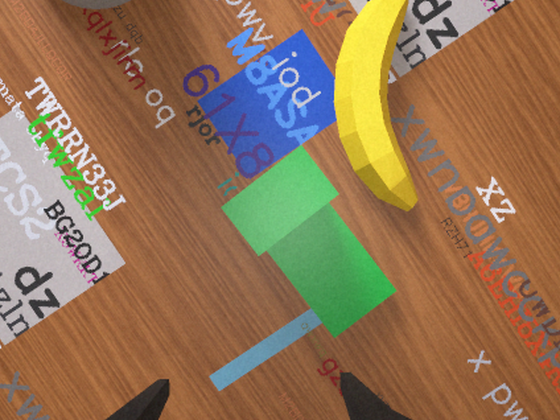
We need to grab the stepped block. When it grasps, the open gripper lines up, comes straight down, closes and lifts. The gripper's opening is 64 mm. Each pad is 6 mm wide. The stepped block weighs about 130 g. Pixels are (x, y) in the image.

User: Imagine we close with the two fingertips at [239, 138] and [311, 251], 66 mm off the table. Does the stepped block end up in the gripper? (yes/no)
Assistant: yes
